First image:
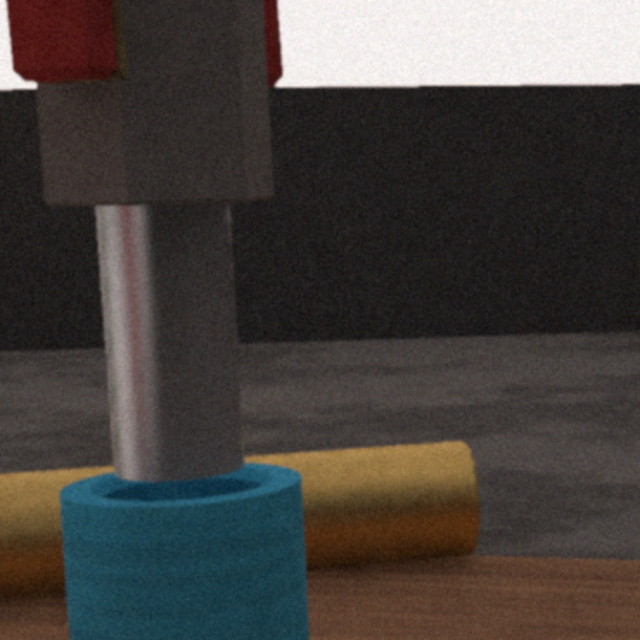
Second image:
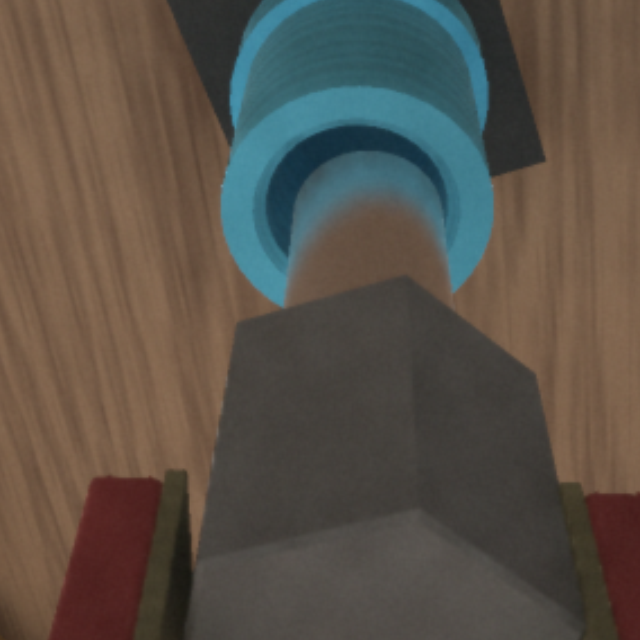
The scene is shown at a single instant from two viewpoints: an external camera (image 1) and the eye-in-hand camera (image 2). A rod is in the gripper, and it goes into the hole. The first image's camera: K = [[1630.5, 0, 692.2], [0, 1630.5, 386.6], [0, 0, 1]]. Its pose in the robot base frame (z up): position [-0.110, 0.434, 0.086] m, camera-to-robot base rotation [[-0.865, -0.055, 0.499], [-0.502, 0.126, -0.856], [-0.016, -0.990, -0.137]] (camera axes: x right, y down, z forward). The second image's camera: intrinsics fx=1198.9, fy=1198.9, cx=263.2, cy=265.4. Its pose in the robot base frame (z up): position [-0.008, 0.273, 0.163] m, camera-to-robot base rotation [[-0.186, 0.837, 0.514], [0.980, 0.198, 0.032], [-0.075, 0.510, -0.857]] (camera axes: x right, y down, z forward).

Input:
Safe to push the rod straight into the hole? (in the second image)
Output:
Yes. It's lined up and straight, so slide it straight in.
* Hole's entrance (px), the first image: (183, 483)
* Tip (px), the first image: (180, 469)
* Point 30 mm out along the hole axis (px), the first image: (169, 253)
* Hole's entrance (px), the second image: (355, 213)
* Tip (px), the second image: (367, 218)
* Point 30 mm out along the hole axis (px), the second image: (352, 372)
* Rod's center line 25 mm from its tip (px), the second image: (368, 349)
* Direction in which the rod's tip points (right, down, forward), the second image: [0.07, -0.51, 0.86]
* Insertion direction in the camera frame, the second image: [0.08, -0.51, 0.86]
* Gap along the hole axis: 2.1 mm
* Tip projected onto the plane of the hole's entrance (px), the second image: (367, 208)
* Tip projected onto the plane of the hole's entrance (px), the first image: (181, 485)
